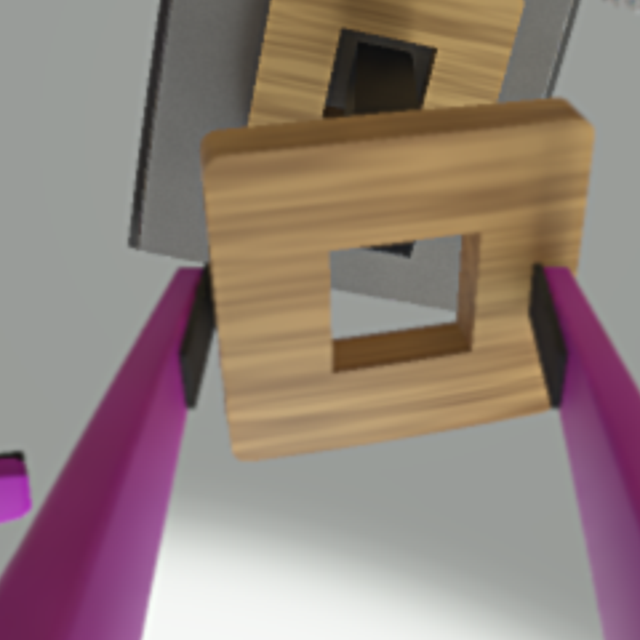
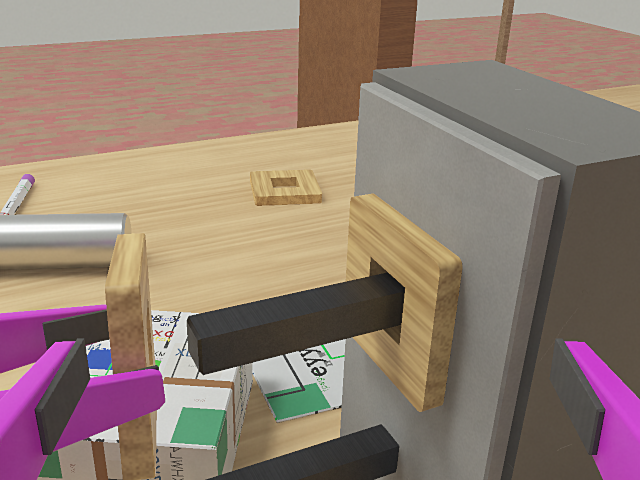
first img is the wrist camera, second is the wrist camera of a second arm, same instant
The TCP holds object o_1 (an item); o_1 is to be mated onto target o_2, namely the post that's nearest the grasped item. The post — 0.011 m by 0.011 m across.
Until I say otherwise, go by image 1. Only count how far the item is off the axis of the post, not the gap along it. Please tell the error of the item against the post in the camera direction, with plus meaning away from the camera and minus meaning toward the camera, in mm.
+2.4 mm
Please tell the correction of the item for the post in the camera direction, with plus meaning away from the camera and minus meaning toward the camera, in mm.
-2.4 mm
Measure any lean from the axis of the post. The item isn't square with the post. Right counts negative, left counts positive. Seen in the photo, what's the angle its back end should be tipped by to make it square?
13.5°
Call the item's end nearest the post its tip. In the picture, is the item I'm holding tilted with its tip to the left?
Yes
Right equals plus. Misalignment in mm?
1.2 mm
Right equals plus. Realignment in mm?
-1.2 mm
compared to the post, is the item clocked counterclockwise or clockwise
counterclockwise
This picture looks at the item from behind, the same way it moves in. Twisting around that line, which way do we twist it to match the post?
Clockwise.
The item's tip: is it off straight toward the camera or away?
Toward, by 3.4°.
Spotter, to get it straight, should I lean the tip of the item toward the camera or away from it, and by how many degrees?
Away from the camera, 3.4°
